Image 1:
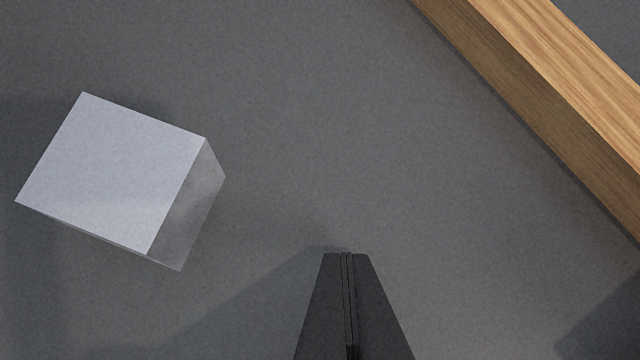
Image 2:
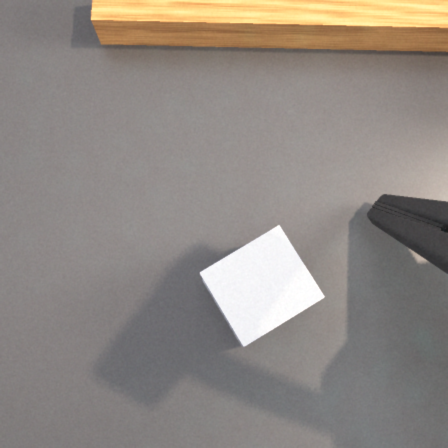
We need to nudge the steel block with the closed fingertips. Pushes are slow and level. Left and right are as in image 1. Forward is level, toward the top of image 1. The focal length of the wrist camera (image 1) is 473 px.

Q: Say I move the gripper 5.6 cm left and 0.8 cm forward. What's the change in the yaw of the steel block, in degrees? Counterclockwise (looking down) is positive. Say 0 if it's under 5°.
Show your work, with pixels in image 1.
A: The push goes from (345, 260) to (159, 232).
In image 1, it goes mostly left.
The center of mass is at (134, 187). Projected to the push's height, it's at (144, 195).
The push's line passes below the center of mass.
Pushing left, below the center of mass, turns it clockwise.
Answer: -24
